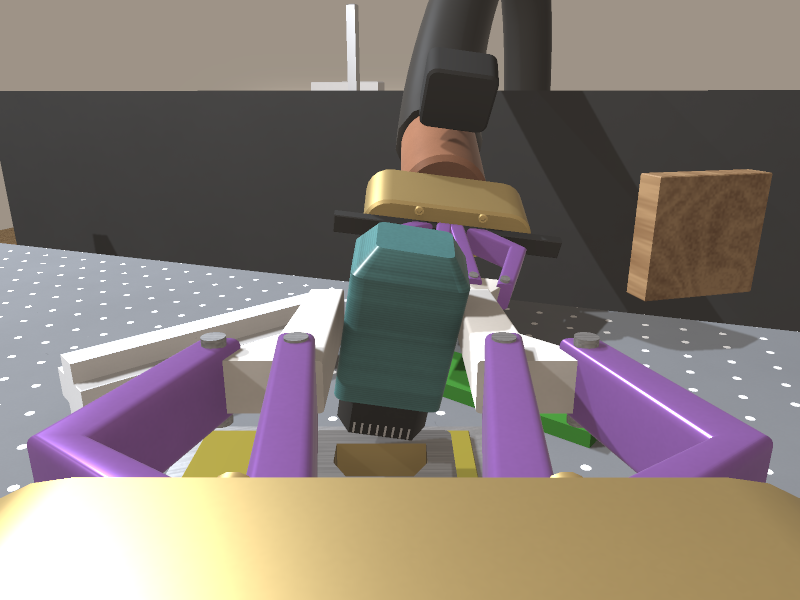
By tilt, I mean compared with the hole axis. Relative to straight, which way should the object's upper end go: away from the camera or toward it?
Its upper end should go away from the camera.

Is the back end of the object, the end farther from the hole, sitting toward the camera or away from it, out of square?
Toward the camera

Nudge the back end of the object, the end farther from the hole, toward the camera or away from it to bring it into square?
Away from it

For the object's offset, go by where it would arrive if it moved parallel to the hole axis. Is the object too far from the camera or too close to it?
Too far from the camera, by 8.3 mm.

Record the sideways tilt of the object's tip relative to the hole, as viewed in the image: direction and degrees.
Left, 9°

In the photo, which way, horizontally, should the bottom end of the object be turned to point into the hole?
Right

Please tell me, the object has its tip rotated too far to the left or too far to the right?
Too far to the left.
